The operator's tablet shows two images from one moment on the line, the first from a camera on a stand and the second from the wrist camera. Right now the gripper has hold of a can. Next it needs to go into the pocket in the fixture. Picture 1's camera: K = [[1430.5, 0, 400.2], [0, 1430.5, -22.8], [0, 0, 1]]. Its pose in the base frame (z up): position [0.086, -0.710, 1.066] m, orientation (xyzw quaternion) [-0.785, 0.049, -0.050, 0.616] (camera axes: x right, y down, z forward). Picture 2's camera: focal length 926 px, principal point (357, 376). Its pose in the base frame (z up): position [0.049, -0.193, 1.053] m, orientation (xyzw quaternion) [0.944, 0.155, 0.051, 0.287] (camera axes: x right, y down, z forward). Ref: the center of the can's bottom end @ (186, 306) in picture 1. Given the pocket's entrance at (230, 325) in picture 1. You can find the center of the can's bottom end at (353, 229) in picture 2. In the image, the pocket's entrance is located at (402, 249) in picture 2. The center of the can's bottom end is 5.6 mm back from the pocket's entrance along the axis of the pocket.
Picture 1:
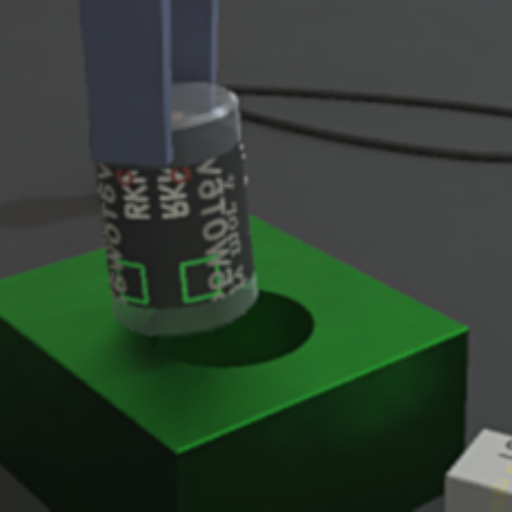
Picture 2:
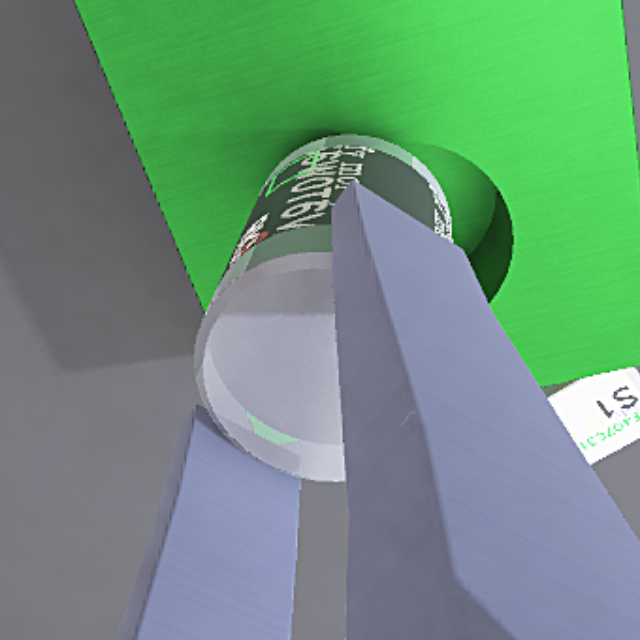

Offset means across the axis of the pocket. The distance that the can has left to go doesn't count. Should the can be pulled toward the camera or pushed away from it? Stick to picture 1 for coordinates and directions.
pulled
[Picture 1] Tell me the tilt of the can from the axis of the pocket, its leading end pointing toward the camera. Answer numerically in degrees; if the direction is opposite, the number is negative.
1
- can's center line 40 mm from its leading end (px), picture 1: (173, 190)
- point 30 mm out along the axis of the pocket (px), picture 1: (229, 239)
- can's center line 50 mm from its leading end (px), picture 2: (334, 328)
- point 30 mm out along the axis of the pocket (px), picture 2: (408, 310)
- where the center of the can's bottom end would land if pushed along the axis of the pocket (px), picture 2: (353, 219)
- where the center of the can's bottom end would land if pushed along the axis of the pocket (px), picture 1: (186, 322)
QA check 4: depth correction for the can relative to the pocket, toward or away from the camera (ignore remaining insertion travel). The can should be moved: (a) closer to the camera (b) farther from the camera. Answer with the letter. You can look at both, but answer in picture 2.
b
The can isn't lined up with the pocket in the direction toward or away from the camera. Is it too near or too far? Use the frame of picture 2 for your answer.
Too near
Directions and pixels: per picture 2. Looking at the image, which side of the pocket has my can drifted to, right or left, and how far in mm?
Left, 11.4 mm
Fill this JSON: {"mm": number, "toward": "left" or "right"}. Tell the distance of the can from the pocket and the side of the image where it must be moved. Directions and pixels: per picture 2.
{"mm": 11.4, "toward": "right"}
